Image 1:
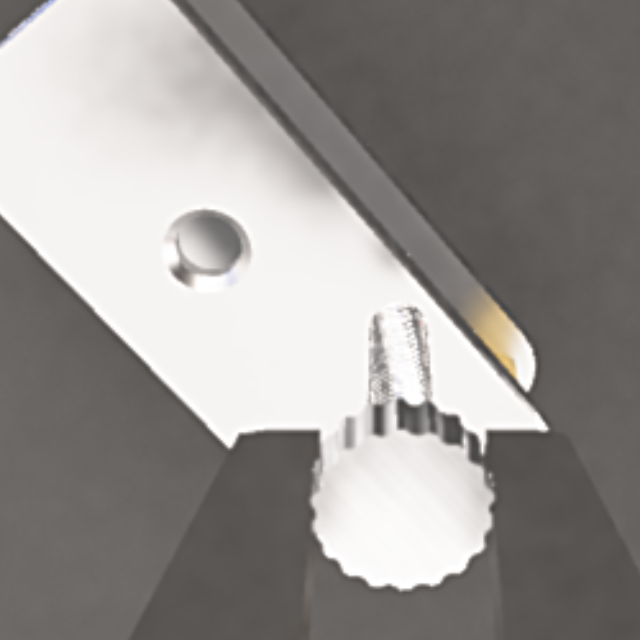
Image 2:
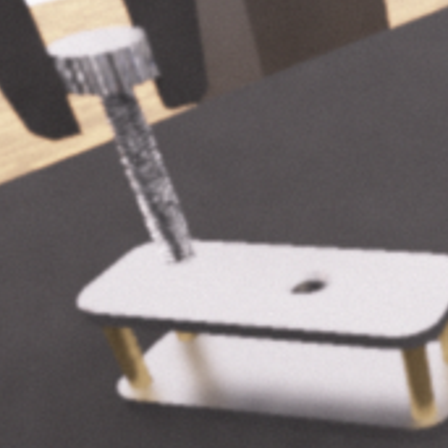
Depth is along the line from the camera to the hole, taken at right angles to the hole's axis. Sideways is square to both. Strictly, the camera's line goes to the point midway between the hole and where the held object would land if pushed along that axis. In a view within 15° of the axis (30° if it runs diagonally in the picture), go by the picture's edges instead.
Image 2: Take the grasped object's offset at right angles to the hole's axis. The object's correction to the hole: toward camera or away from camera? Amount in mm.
Away from camera, 1.7 mm.

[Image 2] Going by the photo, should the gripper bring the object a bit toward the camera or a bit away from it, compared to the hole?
A bit away from the camera, 1.7 mm.

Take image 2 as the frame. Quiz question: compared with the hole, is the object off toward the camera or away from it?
Toward it

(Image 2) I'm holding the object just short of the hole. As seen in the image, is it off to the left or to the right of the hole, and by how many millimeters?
To the left, 20.8 mm

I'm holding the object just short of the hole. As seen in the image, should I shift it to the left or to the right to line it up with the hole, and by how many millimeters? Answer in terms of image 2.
To the right, 20.8 mm

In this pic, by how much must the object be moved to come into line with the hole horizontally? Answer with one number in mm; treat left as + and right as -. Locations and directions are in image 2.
-20.8 mm
